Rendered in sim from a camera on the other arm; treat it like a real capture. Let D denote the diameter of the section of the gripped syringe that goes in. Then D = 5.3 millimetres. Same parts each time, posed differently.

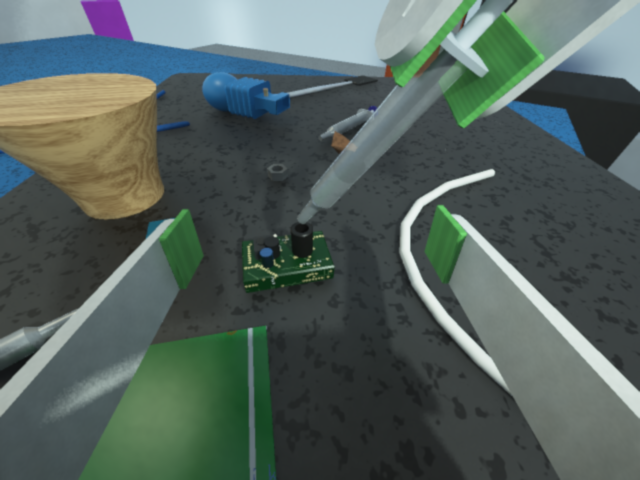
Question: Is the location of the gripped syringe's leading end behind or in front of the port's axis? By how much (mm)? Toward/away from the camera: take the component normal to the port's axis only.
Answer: In front, 4.4 mm
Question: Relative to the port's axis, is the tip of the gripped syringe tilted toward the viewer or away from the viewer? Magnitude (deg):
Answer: Away, 16 degrees
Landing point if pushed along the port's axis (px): [302, 234]
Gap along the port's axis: 8.8 mm

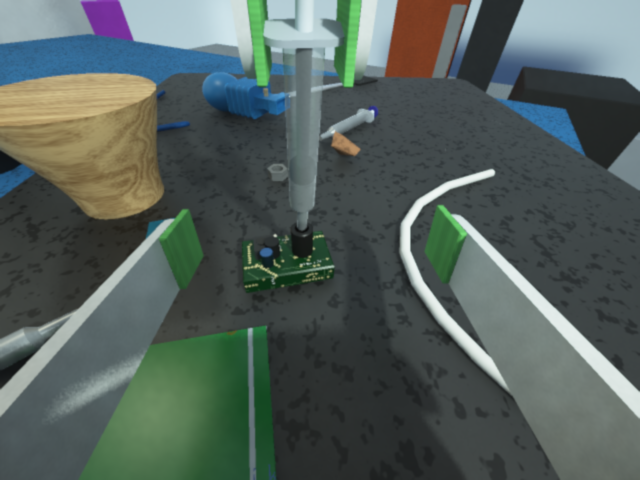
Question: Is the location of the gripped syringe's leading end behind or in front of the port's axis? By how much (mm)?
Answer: Behind, 0.4 mm
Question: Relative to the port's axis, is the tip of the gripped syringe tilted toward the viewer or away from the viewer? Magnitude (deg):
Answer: Away, 14 degrees
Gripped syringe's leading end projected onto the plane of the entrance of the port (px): [301, 227]
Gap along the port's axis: 0.6 mm

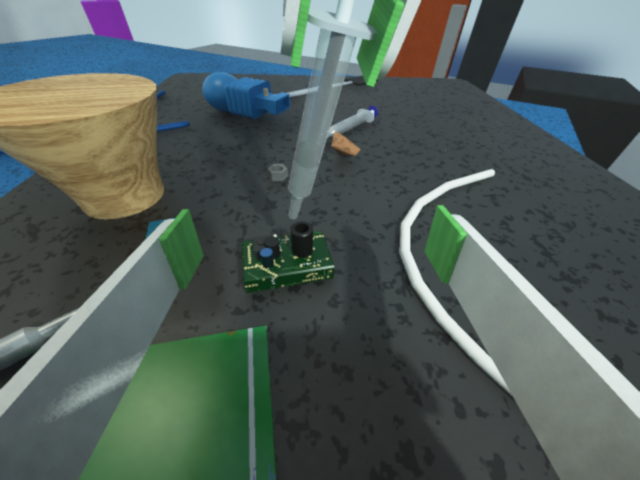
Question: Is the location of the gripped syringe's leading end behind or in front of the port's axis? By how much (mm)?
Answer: Behind, 7.4 mm
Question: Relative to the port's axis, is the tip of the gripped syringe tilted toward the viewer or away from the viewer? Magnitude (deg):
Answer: Away, 8 degrees
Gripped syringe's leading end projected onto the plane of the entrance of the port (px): [293, 218]
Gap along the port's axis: 1.3 mm

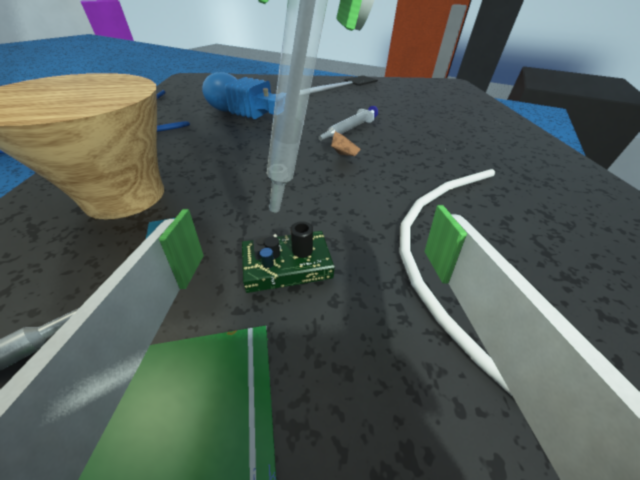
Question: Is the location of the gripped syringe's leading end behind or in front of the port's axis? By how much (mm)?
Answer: In front, 0.6 mm
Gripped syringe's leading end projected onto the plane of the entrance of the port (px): [276, 230]
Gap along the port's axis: 12.2 mm

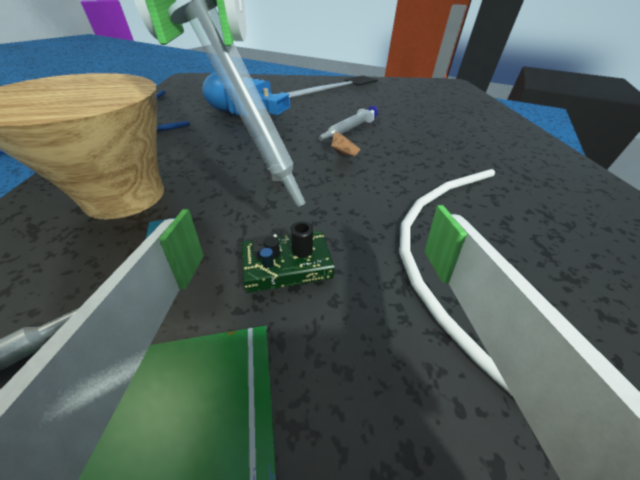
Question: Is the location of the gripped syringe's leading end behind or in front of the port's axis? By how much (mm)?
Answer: Behind, 2.1 mm
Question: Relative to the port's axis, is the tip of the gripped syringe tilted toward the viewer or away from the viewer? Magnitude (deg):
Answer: Toward, 21 degrees
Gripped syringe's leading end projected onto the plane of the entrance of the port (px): [301, 225]
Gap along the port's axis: 11.9 mm

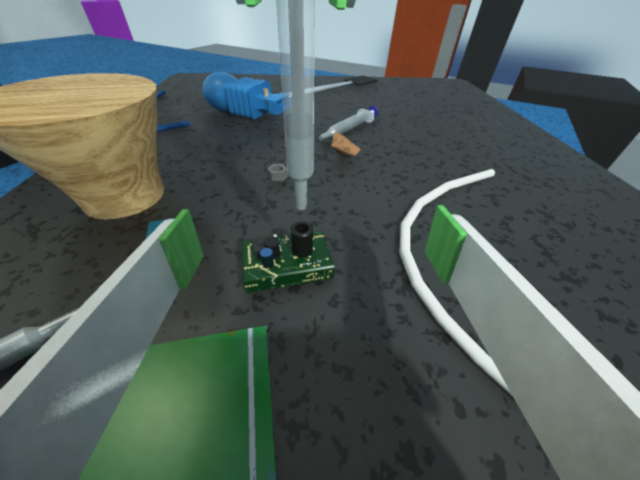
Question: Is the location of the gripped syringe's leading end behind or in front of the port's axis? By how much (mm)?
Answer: 0.0 mm
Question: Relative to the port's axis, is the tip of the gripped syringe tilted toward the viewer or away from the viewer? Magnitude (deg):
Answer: 0 degrees
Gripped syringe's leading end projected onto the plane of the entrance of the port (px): [301, 228]
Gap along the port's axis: 12.1 mm

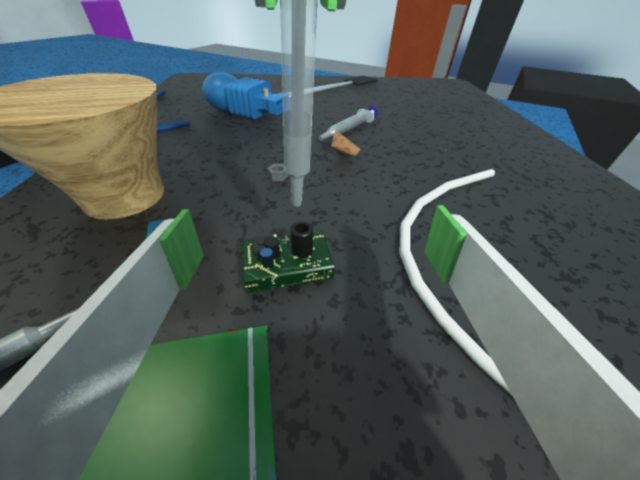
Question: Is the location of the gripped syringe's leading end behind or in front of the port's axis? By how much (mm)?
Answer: Behind, 3.3 mm
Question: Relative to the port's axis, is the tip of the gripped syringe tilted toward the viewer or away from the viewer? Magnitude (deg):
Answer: 0 degrees
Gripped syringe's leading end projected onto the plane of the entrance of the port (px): [297, 223]
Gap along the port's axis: 11.6 mm

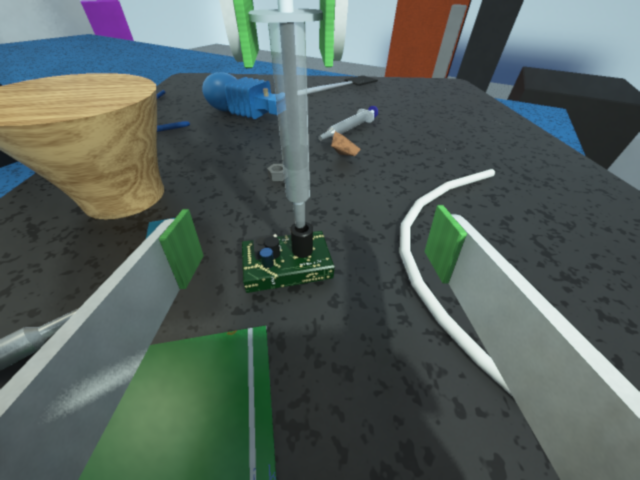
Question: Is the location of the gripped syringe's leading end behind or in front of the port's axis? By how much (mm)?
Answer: Behind, 2.2 mm
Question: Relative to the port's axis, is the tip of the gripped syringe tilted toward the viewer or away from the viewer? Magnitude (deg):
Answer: Away, 2 degrees
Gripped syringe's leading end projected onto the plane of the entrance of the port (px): [299, 225]
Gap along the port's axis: 0.2 mm
